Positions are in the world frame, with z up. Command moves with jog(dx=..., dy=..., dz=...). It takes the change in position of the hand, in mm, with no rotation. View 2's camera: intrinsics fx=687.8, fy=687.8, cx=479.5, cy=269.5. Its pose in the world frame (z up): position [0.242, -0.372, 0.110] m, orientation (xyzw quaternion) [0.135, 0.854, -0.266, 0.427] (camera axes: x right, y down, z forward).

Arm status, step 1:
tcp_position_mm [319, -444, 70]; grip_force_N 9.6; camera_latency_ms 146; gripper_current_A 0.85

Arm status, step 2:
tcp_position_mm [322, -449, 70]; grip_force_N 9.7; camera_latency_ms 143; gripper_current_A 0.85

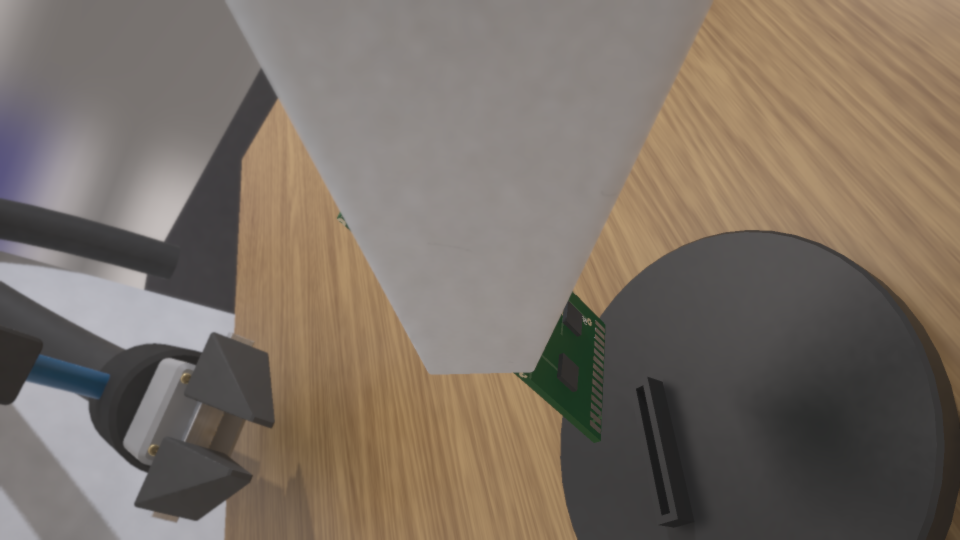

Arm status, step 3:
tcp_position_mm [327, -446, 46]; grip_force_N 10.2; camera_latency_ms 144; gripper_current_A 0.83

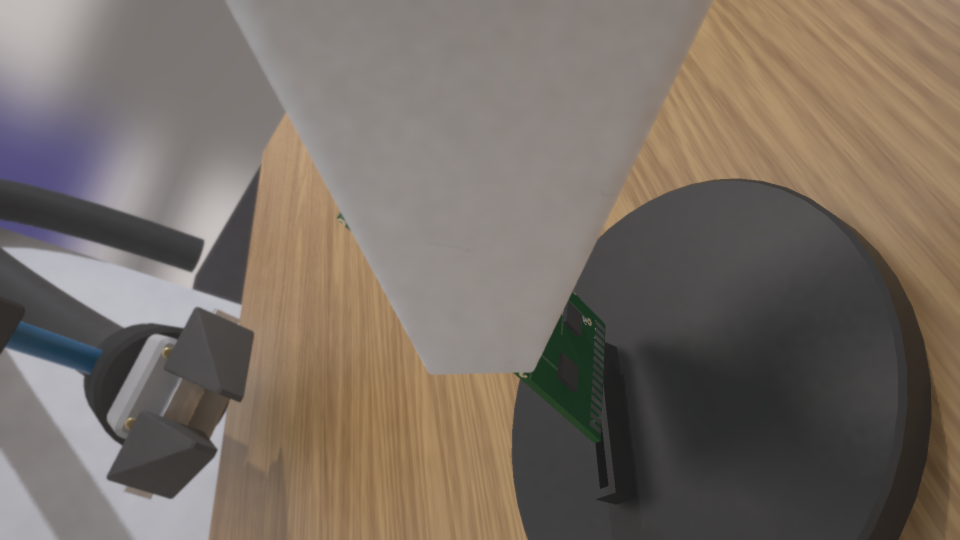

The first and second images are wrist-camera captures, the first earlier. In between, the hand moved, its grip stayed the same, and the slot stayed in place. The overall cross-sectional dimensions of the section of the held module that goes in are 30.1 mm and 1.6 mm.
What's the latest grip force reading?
10.2 N
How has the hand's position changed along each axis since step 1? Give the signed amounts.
[8, -2, -24]
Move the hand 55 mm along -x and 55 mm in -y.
jog(dx=-55, dy=-55, dz=0)
